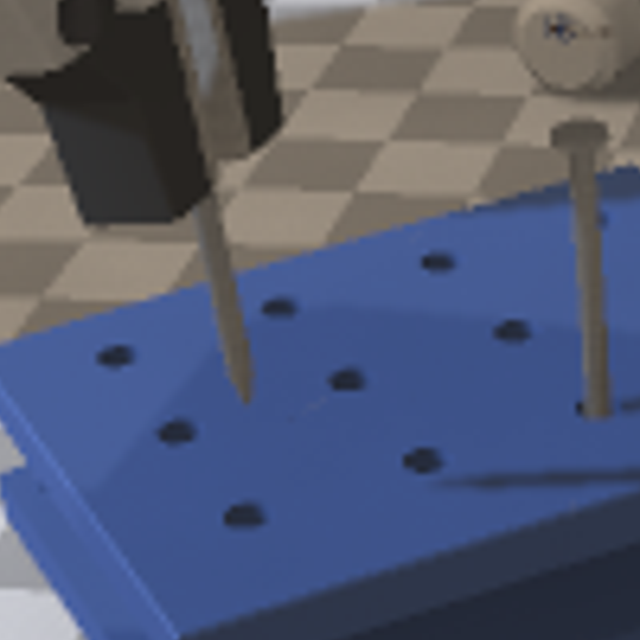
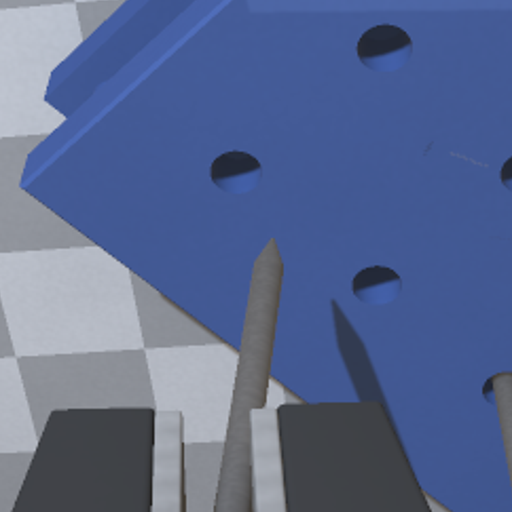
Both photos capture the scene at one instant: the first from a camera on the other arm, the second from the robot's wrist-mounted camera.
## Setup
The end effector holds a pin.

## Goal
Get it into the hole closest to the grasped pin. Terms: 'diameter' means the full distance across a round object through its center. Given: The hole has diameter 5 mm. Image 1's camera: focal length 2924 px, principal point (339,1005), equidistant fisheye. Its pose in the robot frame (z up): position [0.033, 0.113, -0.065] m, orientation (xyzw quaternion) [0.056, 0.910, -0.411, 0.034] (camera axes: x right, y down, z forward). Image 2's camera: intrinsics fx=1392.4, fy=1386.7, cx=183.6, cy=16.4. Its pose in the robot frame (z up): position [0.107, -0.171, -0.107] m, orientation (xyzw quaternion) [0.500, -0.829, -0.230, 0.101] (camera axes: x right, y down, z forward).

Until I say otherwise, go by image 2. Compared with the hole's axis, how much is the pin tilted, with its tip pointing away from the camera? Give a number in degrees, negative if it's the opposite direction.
1
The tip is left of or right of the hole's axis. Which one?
right
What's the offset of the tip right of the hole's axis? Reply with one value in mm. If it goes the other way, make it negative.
3.6
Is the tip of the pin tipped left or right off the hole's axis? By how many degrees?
right, 5 degrees
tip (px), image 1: (248,406)
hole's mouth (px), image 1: (247,515)
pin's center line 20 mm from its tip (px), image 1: (210,232)
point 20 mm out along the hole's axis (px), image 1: (221,338)
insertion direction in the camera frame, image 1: [0.11, 0.74, 0.66]
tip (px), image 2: (272,239)
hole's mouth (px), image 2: (236,172)
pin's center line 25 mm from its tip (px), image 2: (242,445)
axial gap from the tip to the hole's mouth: 10.4 mm
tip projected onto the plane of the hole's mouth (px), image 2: (273,171)
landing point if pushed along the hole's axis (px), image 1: (261,496)
